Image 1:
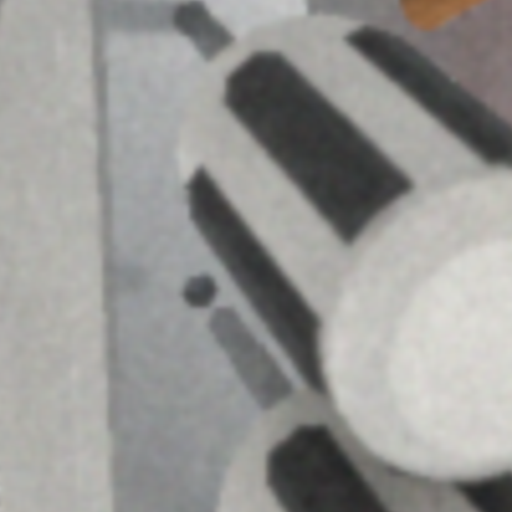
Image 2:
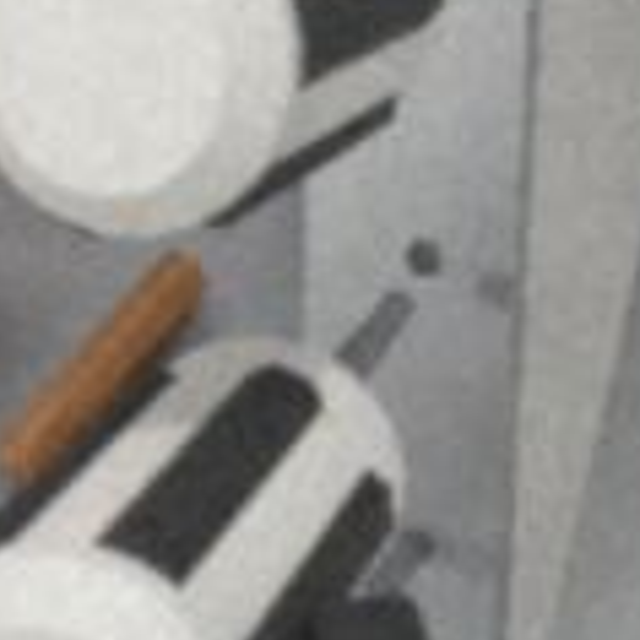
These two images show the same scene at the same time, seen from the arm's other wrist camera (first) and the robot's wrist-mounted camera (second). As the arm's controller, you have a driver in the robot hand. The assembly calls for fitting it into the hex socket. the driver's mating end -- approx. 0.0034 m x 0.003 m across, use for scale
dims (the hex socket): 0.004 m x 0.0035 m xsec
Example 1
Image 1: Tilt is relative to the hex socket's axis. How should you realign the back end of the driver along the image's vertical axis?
Tilt it down
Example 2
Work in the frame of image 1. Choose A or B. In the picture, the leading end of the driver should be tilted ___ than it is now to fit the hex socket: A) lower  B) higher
B
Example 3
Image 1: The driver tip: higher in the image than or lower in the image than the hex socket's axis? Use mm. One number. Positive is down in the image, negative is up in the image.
-1.7
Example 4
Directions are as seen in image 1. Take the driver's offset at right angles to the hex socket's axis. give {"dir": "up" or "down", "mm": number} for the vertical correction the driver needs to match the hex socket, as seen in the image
{"dir": "down", "mm": 1.7}
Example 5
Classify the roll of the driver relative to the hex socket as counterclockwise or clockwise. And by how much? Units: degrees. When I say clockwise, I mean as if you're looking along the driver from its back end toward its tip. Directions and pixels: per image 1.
Unclear from this view: probably between 23° clockwise and 13° counterclockwise. I'd look again from closer, or from another side.
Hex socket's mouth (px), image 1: (200, 291)
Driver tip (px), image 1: (223, 321)
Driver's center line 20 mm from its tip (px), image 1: (278, 399)
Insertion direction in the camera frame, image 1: [-0.38, -0.24, 0.90]
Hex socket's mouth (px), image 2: (424, 258)
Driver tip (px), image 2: (398, 306)
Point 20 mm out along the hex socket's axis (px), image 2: (366, 309)
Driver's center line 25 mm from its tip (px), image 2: (323, 400)
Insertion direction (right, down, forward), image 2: [0.34, -0.35, 0.87]
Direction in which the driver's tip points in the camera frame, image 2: [0.32, -0.41, 0.85]
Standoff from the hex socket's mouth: 11.4 mm
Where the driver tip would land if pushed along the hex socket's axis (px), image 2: (430, 277)
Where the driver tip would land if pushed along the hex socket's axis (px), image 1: (193, 276)
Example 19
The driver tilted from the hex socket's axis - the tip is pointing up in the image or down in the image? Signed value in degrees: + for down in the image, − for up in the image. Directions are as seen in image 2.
-4
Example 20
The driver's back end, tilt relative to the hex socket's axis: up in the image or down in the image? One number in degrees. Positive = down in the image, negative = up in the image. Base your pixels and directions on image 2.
4
